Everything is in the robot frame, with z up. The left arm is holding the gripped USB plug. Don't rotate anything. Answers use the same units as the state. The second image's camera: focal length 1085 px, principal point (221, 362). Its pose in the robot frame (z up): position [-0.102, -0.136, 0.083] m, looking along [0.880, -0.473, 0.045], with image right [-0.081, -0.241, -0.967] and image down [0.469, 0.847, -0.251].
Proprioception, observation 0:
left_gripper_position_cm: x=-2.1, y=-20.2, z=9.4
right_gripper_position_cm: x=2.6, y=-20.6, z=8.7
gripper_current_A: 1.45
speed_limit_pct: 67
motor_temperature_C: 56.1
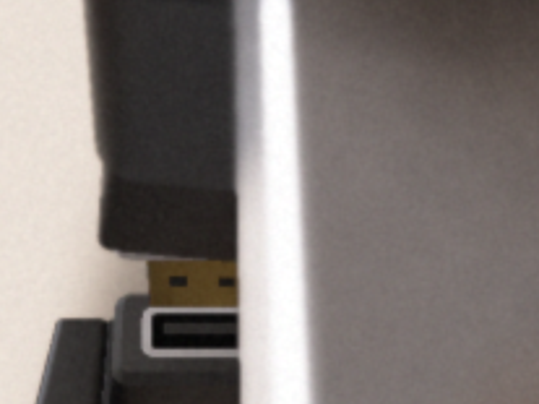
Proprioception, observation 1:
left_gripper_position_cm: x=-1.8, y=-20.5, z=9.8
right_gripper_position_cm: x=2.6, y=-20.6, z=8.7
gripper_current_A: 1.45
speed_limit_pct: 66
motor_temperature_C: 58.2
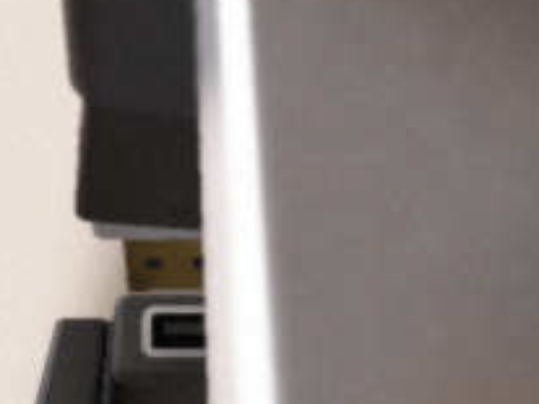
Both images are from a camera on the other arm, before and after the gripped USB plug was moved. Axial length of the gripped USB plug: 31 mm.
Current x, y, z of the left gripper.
x=-1.8, y=-20.5, z=9.8

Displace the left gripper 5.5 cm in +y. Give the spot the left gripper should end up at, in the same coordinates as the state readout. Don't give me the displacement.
x=-1.8, y=-15.0, z=9.8

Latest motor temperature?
58.2 C
